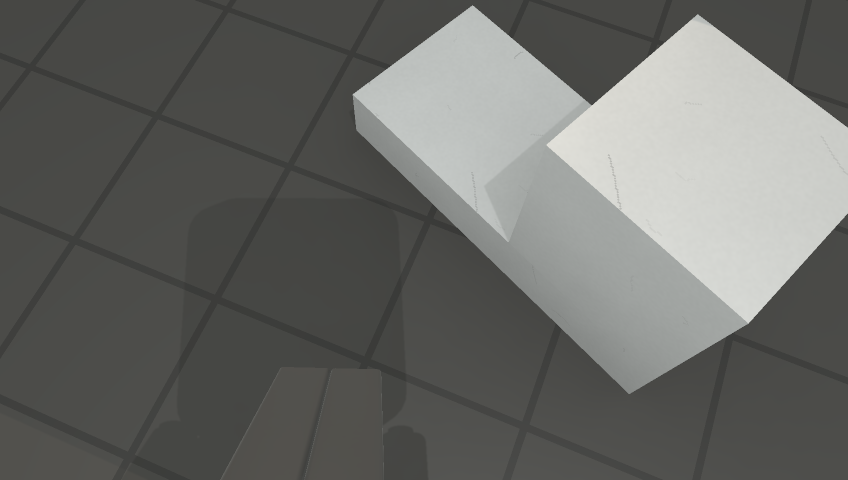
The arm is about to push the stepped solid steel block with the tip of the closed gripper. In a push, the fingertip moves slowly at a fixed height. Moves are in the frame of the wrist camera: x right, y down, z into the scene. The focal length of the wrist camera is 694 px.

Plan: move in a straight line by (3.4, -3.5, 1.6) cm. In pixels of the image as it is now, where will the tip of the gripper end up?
(548, 191)

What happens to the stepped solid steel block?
It slides, and turns clockwise by about 15° (seen from above).
